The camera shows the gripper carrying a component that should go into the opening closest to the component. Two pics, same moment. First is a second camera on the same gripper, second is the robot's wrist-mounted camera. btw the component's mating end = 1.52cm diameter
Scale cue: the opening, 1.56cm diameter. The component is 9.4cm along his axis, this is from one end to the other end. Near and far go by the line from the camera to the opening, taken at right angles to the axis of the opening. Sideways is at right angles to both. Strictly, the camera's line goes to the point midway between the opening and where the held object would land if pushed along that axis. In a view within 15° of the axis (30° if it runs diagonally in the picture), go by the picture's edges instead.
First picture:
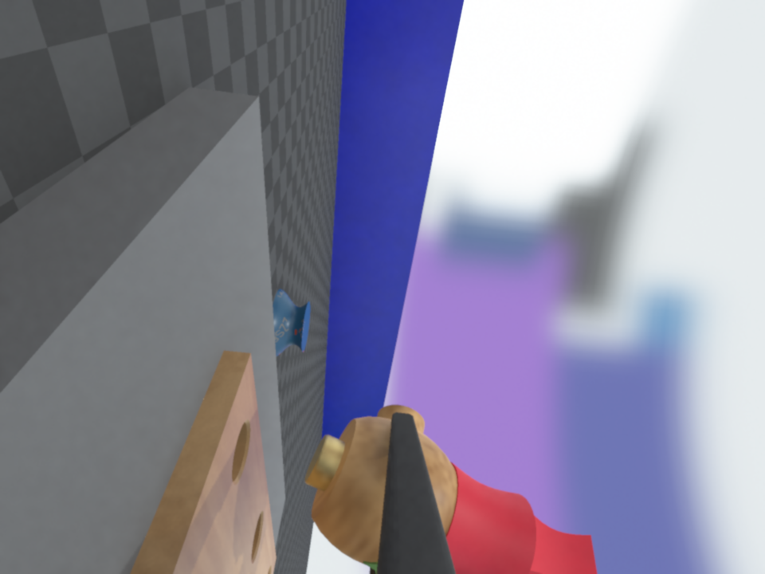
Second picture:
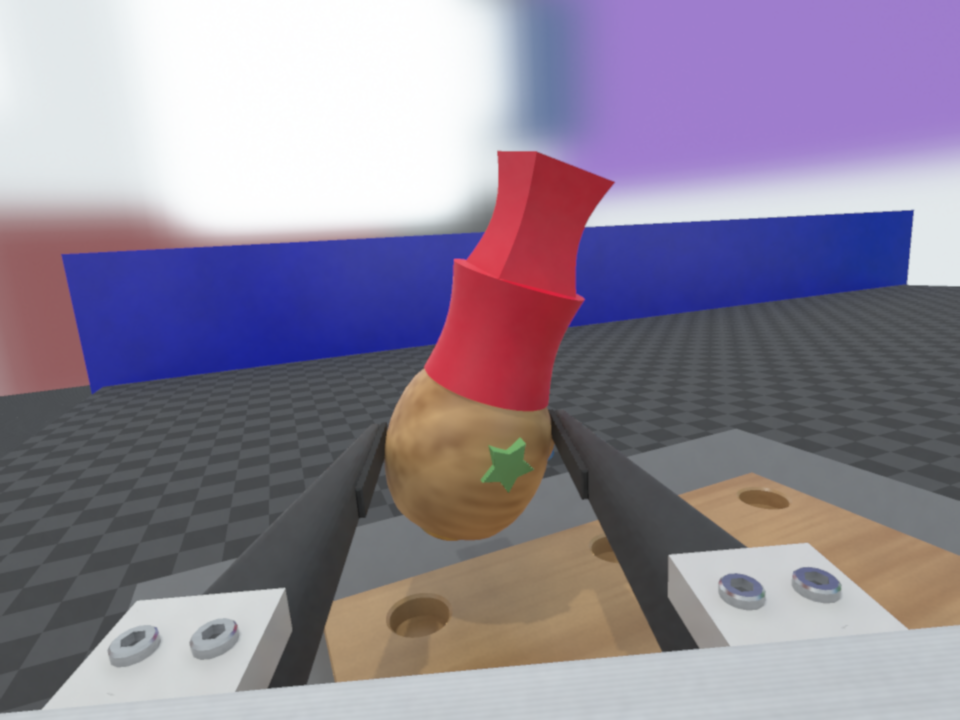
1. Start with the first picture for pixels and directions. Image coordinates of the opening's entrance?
[241, 451]
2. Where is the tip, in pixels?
[315, 457]
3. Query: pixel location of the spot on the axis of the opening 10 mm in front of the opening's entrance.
[277, 454]
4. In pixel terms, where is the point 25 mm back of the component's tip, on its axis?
[387, 490]
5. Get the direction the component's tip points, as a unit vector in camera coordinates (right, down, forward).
[-0.89, -0.45, -0.09]
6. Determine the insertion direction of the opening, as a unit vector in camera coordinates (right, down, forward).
[-0.99, -0.11, -0.06]
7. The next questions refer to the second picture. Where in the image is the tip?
[443, 523]
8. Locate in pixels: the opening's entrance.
[419, 613]
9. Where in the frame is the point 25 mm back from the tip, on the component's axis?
[469, 440]
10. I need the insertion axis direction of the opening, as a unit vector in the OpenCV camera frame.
[0.07, 0.98, 0.20]
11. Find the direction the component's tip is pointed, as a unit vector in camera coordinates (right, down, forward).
[-0.28, 0.93, 0.25]
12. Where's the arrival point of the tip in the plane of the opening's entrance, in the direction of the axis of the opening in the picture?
[449, 590]
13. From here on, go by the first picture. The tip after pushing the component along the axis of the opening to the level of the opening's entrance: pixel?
[249, 452]
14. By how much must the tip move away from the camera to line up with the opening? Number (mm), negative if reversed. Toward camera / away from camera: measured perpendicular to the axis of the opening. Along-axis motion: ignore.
-11
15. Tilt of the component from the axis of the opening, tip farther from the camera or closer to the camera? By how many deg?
10° closer
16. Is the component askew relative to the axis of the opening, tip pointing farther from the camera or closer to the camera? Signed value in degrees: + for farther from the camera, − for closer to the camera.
-10
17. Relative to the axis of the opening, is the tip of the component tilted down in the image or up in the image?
Up
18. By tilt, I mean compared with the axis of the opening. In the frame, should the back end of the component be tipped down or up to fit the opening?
up
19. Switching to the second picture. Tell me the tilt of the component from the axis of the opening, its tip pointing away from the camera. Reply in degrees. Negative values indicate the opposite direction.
7
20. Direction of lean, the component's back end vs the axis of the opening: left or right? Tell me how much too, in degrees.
19° right
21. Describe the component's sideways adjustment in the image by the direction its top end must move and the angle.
Left, 19°
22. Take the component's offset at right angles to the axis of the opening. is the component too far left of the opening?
no
